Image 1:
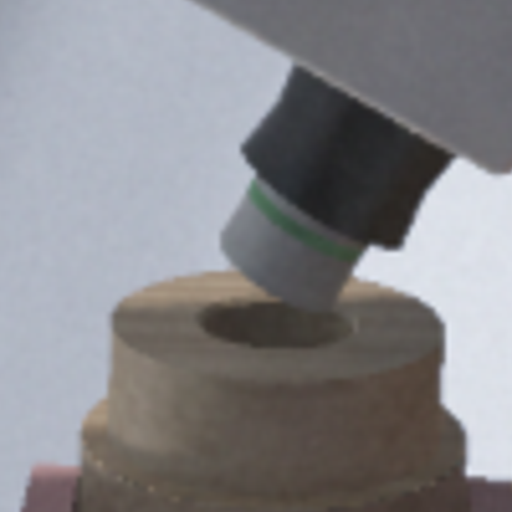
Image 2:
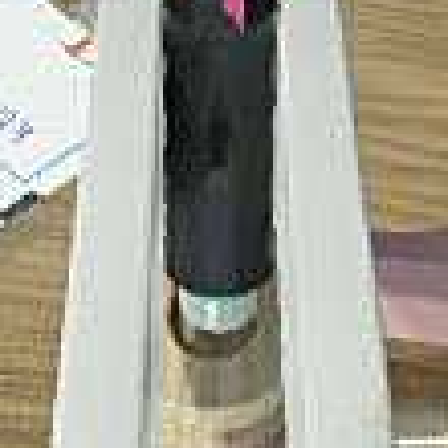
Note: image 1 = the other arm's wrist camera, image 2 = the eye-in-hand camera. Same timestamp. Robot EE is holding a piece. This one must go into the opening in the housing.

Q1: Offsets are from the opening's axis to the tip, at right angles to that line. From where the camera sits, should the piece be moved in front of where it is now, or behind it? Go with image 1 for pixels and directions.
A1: behind
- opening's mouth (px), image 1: (277, 320)
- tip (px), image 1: (273, 274)
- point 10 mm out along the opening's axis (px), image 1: (283, 145)
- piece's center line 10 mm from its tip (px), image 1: (366, 123)
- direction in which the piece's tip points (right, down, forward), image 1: [-0.51, 0.85, 0.11]
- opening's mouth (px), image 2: (212, 315)
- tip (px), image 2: (218, 307)
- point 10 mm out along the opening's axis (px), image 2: (209, 274)
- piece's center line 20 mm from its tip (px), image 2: (219, 132)
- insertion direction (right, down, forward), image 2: [0.05, 0.58, 0.82]
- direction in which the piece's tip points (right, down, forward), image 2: [0.01, 0.90, 0.44]
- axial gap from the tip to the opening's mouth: 0.003 m
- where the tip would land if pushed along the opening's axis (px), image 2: (219, 318)
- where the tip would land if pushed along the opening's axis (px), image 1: (271, 324)
